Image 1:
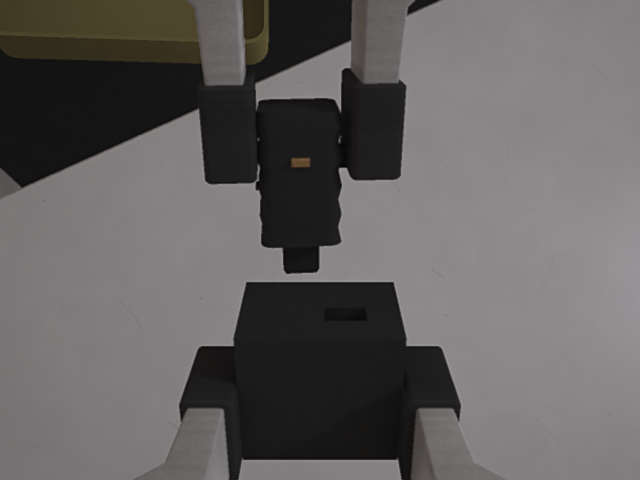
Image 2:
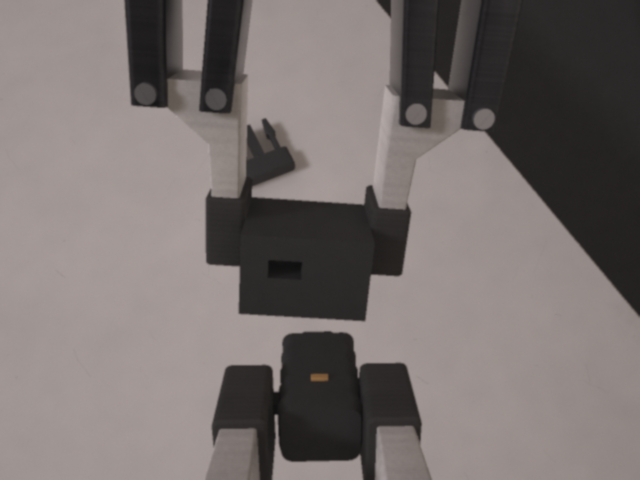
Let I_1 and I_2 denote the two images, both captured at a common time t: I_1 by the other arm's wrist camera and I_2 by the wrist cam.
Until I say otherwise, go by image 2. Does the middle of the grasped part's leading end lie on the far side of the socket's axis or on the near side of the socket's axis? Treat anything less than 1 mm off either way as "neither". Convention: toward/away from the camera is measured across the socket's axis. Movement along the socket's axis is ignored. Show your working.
Image 2: tip at (317, 337), socket at (284, 269)
Image 1: tip at (301, 269), socket at (345, 313)
Let g be the gap along the axis, d the offset away from image 2's camera, and s the offset to the right in image 2
s ≈ 8.0 mm
In image 2 it looks 15.4 mm out along the axis: 0.42 g + 0.91 d - 0.07 s = 15.4
In image 1 it looks 9.1 mm out along the axis: 0.84 g + 0.54 d - 0.05 s = 9.1
Solving: g = 0.0 mm, d = 17.5 mm
Answer: far side

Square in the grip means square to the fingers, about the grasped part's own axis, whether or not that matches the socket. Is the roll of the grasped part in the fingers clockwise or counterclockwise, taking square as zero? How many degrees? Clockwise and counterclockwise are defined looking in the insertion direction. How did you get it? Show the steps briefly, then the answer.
Across its tip, its midline runs from (304, 338) to (330, 337)
Square in the fingers, that would run from (304, 338) to (330, 337)
So it's rolled about 0°
Answer: 0°

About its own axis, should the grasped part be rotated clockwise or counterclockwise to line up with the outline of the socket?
clockwise

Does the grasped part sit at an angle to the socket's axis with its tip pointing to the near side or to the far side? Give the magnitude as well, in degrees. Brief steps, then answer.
If it were straight, the grasped part would be seen about 31° from end-on
It's seen about 31° from end-on
Its back end leans 31 - 31 = 0°
Answer: 0°
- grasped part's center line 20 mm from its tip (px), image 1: (299, 179)
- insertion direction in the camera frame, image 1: [0.00, 0.90, 0.43]
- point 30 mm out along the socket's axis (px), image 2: (278, 339)
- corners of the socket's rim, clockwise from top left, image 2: (268, 259), (302, 261), (301, 279), (267, 277)
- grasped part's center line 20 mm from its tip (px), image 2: (319, 388)
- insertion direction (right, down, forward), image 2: [-0.02, -0.37, 0.93]
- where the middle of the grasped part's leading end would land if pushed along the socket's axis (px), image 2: (317, 337)
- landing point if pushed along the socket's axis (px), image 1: (301, 269)

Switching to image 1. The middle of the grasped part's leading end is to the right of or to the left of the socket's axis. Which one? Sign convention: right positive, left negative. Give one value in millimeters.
-8.8

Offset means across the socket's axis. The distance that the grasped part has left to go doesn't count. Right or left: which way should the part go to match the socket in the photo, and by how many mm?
Right, 8.8 mm

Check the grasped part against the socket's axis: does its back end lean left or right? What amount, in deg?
0°
